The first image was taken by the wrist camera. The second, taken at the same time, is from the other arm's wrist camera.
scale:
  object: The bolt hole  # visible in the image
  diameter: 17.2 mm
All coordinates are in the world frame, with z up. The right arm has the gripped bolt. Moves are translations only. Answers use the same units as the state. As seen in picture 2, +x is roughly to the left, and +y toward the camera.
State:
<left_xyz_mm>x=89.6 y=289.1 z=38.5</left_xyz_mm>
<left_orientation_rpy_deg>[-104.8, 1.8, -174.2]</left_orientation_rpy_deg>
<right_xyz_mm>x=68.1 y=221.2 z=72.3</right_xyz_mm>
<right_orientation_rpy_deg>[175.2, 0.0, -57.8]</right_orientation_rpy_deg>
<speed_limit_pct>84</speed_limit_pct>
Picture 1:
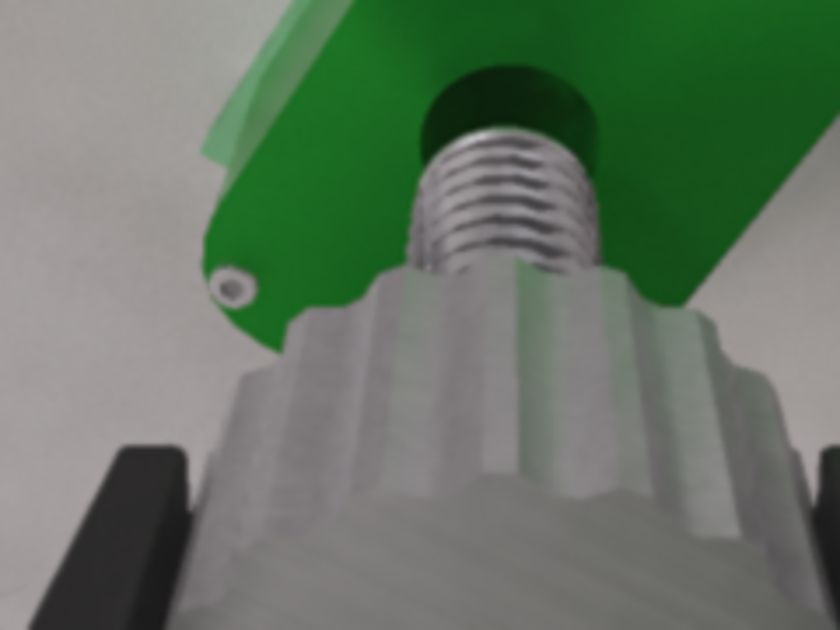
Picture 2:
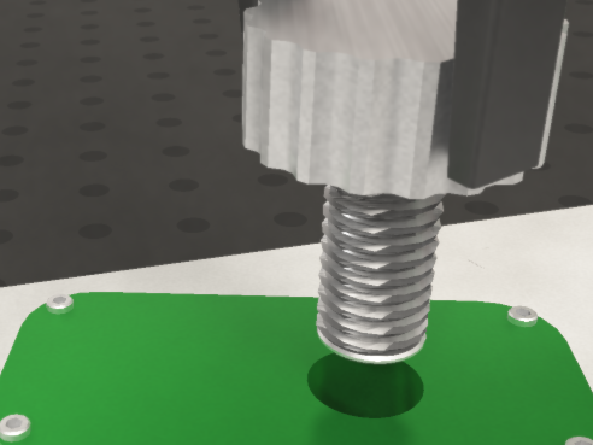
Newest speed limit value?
84%
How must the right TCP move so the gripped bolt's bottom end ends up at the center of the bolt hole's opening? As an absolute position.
x=68.2 y=220.7 z=63.6
